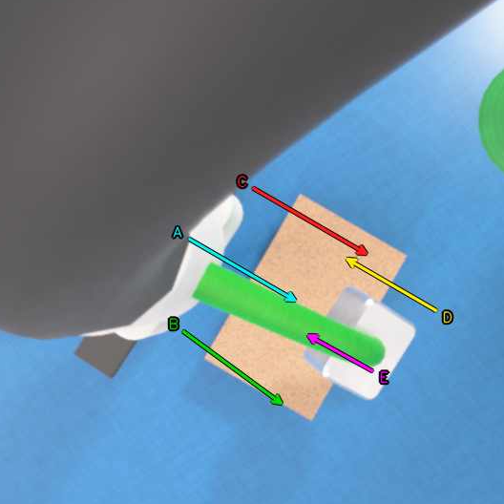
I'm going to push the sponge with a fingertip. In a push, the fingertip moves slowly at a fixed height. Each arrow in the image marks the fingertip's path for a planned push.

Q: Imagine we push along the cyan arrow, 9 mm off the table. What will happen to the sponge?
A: It slides along with almost no turn.

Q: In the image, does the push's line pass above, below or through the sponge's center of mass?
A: Through it

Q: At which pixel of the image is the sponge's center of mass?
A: [306, 306]

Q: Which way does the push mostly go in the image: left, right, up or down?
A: right

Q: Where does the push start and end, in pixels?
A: From [189, 239] to [294, 300]
